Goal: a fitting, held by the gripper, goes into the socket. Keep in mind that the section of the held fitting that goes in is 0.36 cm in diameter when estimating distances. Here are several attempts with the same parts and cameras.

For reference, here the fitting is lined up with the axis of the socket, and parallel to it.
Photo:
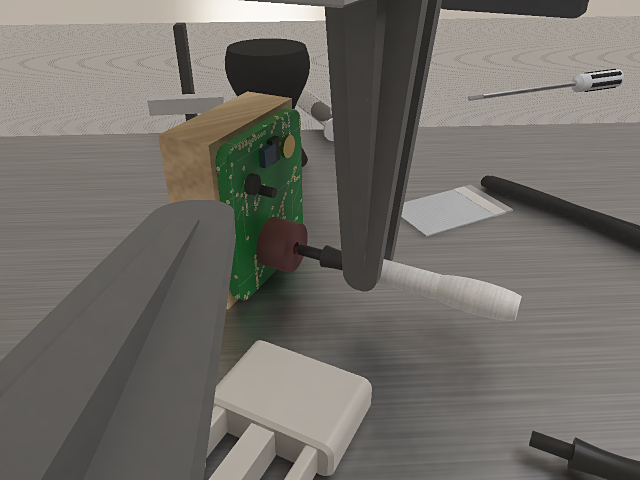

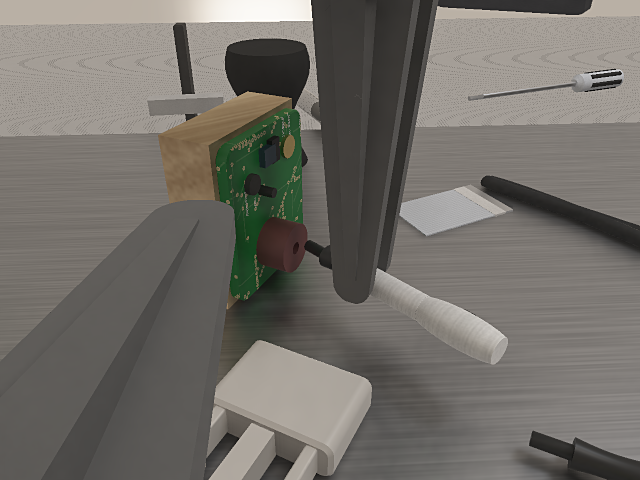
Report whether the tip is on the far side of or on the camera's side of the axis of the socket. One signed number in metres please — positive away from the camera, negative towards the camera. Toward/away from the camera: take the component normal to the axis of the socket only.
-0.0019
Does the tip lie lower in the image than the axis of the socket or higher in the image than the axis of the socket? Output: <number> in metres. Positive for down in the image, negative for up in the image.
-0.0020
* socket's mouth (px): (295, 248)
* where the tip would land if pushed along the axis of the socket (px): (295, 241)

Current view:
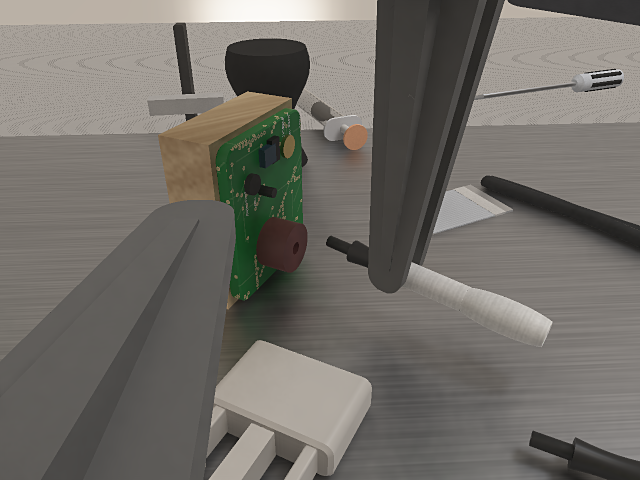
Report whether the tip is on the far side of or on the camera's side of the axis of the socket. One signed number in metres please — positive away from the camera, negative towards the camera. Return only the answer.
-0.0006
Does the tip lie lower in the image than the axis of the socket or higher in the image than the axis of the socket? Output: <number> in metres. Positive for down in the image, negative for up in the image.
-0.0050
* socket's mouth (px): (295, 248)
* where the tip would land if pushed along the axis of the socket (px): (299, 233)

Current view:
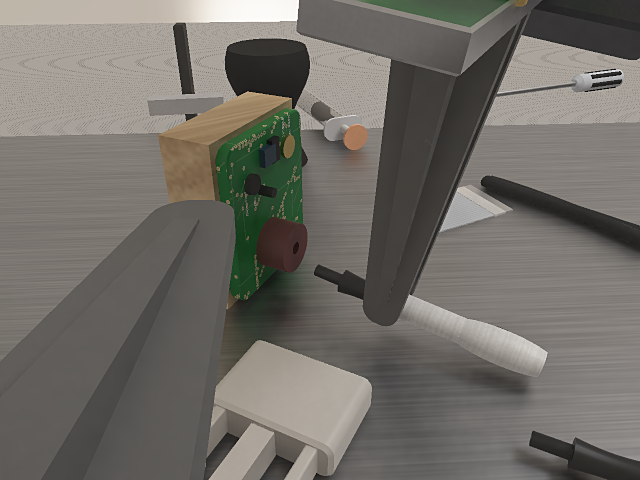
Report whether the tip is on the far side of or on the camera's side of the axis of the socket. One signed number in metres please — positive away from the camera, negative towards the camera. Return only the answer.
-0.0060
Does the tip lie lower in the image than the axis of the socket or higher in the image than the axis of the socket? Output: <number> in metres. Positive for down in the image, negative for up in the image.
0.0048
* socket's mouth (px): (295, 248)
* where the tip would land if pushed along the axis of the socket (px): (284, 260)
